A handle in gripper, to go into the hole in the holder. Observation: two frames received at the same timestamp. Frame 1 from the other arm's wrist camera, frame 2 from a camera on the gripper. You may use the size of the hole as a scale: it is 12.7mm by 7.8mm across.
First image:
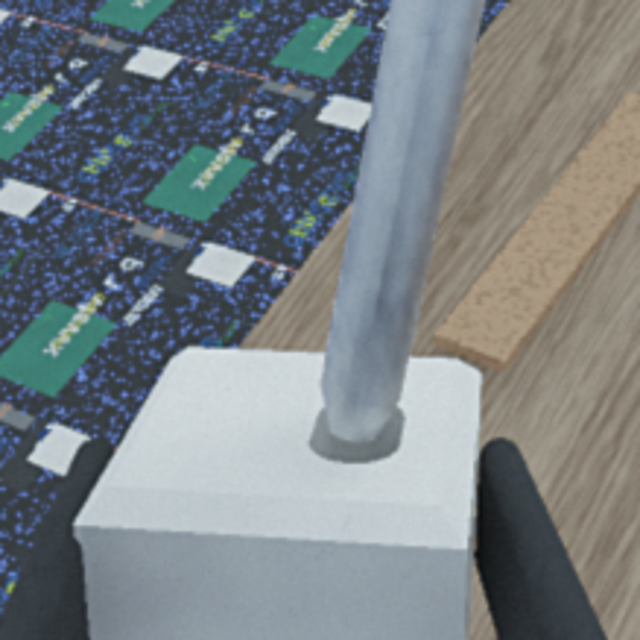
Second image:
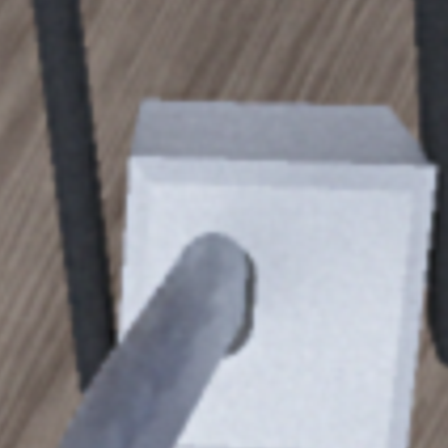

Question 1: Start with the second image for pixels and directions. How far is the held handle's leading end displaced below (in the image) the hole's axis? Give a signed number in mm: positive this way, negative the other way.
-3
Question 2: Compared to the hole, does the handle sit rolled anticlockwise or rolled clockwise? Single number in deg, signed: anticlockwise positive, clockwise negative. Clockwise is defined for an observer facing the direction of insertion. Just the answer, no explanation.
0.8
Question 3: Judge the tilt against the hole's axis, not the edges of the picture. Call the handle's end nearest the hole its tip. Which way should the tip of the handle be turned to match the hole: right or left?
Left
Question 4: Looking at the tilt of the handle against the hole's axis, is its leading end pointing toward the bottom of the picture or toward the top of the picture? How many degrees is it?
5.3 deg up
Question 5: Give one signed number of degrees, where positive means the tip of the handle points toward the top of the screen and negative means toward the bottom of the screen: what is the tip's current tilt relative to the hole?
5.3
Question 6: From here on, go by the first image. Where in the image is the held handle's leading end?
(354,425)
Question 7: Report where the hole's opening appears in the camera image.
(358,429)
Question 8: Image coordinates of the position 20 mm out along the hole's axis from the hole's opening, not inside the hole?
(357,204)
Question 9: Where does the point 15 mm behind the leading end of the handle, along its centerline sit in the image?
(388,252)
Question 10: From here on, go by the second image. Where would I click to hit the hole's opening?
(217,301)
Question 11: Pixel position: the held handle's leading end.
(219,276)
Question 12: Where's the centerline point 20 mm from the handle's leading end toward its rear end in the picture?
(183,334)
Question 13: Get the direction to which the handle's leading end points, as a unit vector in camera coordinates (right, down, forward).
[0.36, -0.37, 0.86]
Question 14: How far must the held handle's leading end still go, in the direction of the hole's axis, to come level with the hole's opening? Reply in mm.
2 mm
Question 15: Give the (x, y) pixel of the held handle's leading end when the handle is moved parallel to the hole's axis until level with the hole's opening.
(218,273)
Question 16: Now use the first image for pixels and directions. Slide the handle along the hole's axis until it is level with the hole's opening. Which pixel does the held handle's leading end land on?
(354,445)
